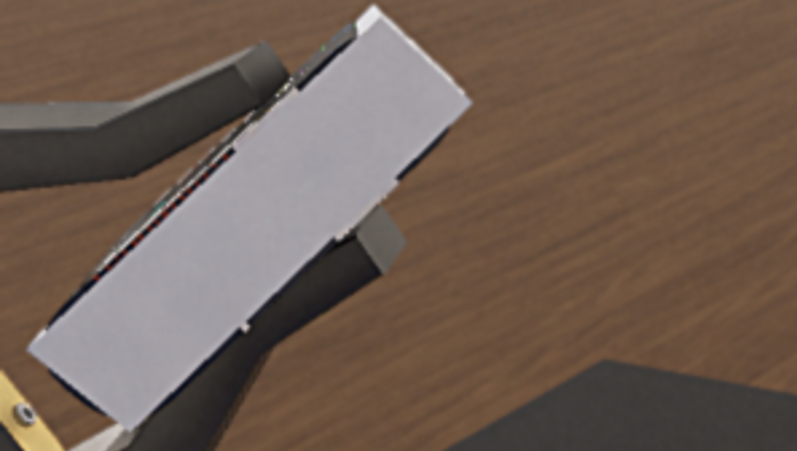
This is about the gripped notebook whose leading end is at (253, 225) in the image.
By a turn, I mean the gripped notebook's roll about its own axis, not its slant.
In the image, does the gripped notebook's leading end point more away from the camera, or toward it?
toward

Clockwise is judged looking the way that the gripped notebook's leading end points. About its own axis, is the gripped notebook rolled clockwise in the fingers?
yes

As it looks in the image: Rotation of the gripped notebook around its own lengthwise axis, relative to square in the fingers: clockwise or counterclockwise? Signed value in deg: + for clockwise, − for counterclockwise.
-13

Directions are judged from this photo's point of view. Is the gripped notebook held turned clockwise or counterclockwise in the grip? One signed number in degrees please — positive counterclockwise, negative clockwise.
13
